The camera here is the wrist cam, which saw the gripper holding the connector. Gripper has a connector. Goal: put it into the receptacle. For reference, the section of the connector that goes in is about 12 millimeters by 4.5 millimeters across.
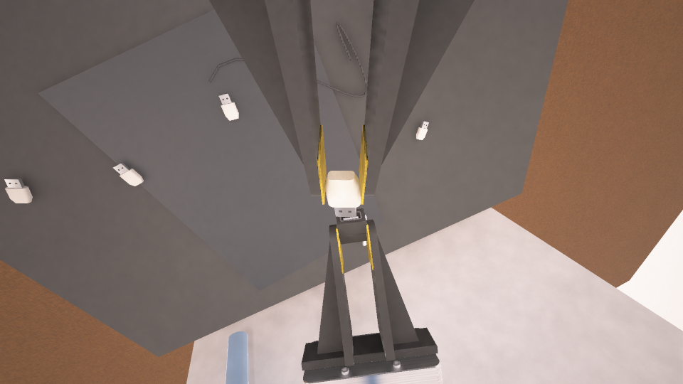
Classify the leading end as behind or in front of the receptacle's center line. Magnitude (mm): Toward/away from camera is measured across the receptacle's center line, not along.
in front, 7.0 mm
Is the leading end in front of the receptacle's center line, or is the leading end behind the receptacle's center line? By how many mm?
in front, 7.0 mm
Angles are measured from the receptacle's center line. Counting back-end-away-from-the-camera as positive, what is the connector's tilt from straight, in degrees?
-4 degrees
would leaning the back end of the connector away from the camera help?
yes
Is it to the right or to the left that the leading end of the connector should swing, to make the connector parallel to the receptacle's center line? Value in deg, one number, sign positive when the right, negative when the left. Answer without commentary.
0
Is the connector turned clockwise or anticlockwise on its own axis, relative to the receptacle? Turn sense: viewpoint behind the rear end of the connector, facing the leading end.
clockwise
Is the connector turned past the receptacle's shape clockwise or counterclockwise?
clockwise
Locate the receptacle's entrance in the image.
(350, 216)
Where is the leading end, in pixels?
(346, 213)
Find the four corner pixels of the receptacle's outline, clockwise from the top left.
(340, 214), (359, 212), (360, 218), (341, 220)
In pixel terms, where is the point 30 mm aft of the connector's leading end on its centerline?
(341, 179)
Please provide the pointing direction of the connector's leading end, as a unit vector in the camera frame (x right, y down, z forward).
[0.09, 0.62, 0.78]
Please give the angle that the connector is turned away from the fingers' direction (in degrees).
5 degrees
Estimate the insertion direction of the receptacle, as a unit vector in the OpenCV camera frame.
[0.10, 0.68, 0.73]
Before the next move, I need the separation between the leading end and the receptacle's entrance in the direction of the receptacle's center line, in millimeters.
12.0 mm
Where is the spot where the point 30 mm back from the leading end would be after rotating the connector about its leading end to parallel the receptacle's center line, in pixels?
(341, 176)
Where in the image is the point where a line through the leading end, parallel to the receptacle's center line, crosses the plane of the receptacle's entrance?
(347, 225)
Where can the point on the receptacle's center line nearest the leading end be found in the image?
(349, 204)
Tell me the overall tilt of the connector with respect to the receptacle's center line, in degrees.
4 degrees
